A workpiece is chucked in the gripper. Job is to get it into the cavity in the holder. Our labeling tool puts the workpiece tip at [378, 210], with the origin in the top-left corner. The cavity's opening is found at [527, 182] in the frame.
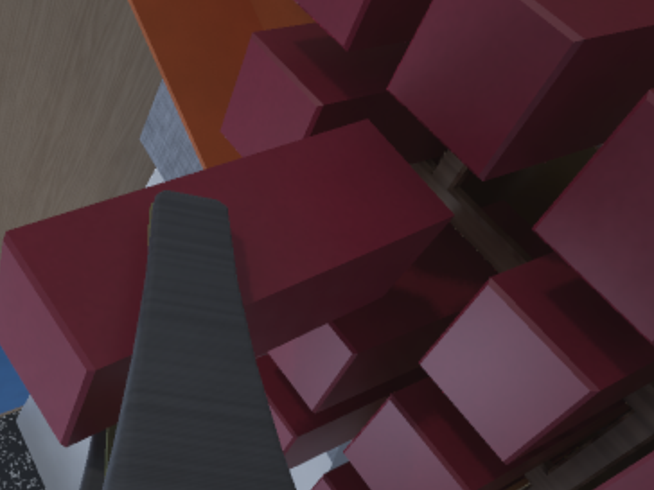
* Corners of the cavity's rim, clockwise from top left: [520, 87], [622, 174], [533, 271], [450, 189]
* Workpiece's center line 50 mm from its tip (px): [51, 340]
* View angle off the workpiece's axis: 42 deg
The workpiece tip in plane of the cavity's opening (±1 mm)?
No
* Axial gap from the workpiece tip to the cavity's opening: 30.8 mm
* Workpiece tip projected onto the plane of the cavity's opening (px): [524, 165]
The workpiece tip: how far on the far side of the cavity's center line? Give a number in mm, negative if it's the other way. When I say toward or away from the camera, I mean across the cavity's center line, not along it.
-0.2
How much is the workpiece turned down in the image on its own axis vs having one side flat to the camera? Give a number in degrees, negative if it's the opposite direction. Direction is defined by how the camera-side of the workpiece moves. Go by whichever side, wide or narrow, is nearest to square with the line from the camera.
-26
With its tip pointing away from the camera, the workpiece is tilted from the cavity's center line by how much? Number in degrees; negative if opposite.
2
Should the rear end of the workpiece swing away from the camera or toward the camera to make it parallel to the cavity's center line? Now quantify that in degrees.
Away, 2 deg
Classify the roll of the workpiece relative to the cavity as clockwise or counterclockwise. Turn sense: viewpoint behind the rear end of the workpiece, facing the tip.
Clockwise
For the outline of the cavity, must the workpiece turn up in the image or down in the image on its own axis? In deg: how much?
Up, 6 deg
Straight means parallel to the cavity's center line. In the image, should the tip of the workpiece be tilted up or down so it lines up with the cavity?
down
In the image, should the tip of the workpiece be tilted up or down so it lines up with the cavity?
down
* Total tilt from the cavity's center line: 4 deg
